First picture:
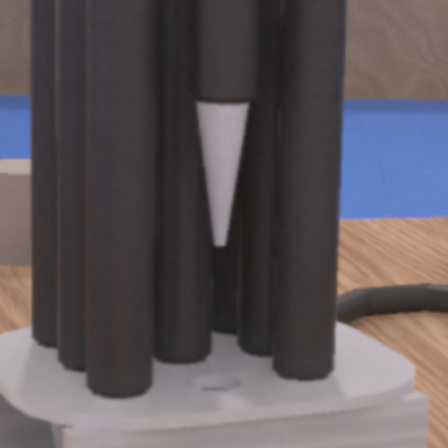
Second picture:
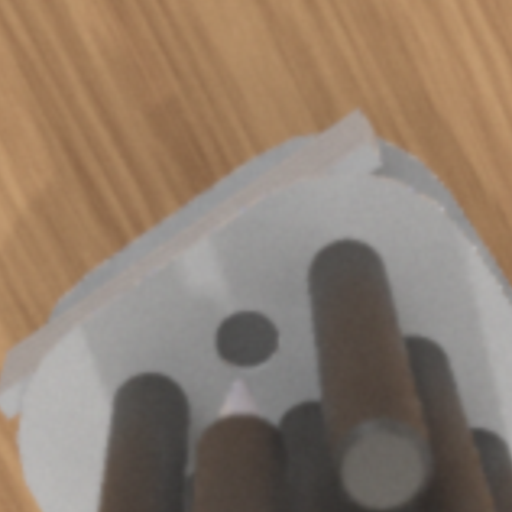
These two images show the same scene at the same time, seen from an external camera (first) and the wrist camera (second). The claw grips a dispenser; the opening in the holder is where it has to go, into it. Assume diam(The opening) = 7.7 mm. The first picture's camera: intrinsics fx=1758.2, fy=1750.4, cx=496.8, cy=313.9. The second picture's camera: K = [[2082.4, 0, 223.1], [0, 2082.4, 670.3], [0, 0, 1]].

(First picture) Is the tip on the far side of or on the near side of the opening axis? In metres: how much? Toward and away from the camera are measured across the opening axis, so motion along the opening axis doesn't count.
0.002 m to the near side
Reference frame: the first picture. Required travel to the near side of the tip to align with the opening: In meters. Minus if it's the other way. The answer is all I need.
-0.002
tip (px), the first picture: (219, 244)
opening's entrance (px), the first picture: (213, 383)
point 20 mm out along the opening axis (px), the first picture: (216, 247)
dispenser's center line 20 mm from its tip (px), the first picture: (222, 102)
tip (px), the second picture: (240, 385)
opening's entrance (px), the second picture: (247, 341)
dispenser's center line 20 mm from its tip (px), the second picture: (241, 452)
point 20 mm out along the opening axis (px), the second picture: (249, 399)
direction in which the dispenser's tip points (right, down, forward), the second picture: [0.00, -0.45, 0.89]
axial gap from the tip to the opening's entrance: 0.021 m
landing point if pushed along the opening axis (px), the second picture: (238, 326)
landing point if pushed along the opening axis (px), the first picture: (217, 387)
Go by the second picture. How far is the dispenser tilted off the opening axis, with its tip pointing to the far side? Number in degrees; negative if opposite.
0
